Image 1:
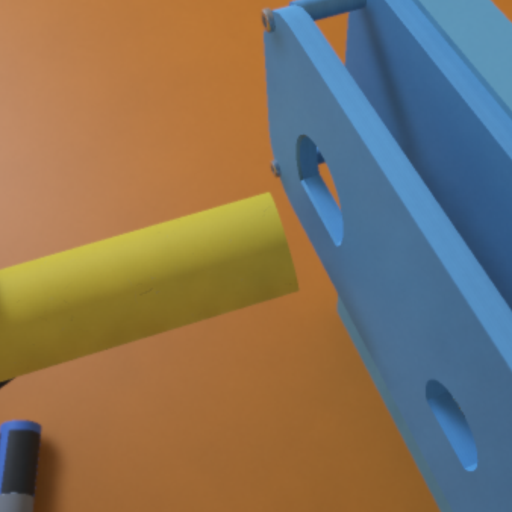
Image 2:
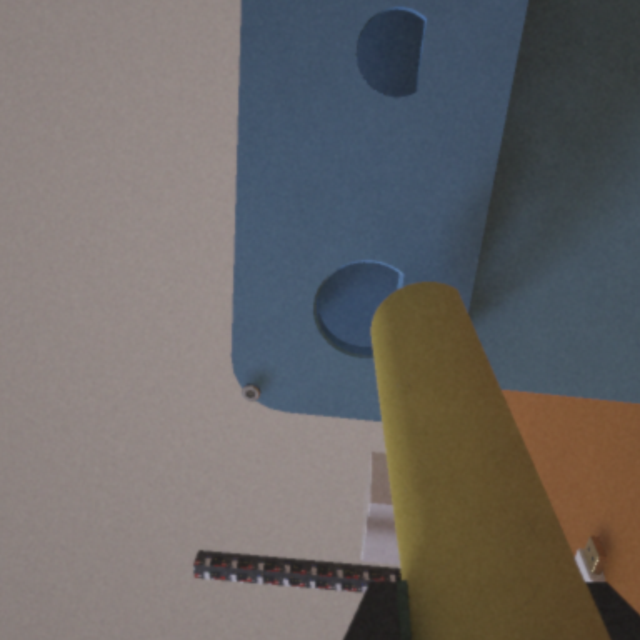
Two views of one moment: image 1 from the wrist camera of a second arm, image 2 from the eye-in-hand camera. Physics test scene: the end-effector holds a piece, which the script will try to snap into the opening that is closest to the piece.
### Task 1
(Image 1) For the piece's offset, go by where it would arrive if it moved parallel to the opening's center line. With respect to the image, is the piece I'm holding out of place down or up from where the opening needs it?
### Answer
down
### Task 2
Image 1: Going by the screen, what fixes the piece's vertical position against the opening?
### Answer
Bring it higher
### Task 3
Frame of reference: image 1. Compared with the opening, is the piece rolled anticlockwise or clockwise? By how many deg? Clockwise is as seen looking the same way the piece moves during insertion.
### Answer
7° anticlockwise
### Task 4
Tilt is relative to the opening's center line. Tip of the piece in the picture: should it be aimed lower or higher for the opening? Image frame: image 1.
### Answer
higher
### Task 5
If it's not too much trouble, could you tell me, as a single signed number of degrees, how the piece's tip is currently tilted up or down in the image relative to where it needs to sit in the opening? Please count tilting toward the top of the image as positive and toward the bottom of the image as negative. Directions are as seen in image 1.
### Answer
-2°
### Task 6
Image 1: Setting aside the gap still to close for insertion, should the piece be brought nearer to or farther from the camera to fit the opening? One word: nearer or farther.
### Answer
nearer
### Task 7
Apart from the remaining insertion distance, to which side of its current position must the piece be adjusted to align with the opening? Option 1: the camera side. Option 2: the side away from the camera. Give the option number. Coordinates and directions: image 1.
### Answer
1
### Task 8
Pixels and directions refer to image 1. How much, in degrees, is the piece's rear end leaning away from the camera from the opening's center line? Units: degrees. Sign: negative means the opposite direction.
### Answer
8
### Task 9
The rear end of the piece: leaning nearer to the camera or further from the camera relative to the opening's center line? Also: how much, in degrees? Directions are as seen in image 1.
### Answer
8° further
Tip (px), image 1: (283, 241)
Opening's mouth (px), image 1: (318, 191)
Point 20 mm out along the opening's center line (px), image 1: (235, 219)
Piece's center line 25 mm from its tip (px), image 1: (182, 272)
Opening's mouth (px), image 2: (366, 311)
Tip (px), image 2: (424, 329)
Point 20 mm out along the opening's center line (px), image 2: (365, 348)
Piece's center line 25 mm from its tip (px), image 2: (444, 398)
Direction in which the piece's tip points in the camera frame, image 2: [-0.07, -0.46, 0.88]
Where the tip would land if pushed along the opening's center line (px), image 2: (421, 312)
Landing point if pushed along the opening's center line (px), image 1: (318, 229)
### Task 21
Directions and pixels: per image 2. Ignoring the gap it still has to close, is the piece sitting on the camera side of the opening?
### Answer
No
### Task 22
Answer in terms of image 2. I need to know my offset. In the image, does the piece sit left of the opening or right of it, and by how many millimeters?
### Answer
Right of it, 13.3 mm
